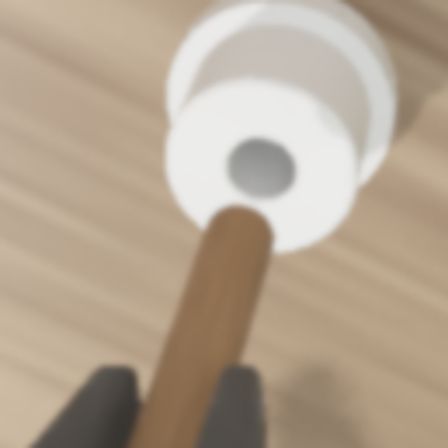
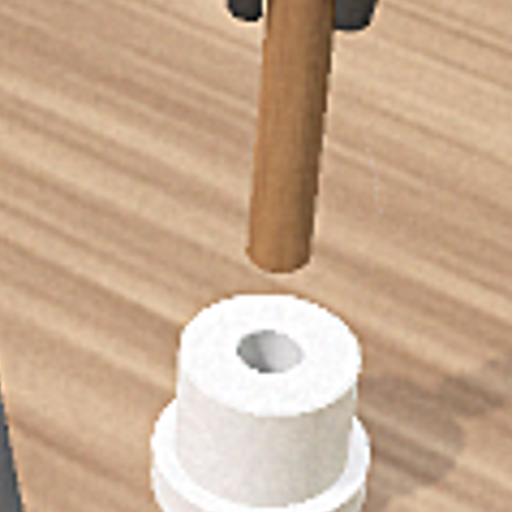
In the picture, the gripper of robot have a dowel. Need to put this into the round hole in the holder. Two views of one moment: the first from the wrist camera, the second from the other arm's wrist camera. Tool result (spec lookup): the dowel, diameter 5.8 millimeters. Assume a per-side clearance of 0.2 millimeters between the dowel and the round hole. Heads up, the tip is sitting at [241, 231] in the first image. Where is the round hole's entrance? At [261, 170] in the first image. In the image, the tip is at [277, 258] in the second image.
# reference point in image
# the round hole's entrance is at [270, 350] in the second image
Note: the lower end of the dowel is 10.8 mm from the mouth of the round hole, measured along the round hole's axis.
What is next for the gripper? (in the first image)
It's lined up and straight, so guide it straight in.
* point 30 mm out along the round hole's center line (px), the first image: [202, 358]
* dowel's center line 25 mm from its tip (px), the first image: [187, 401]
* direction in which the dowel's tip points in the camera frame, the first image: [0.03, -0.58, 0.82]
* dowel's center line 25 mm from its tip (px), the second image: [300, 17]
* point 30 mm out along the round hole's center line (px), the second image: [296, 77]
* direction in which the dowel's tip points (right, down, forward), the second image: [-0.03, 0.76, 0.65]
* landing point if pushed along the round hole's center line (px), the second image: [269, 350]
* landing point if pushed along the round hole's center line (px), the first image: [260, 170]
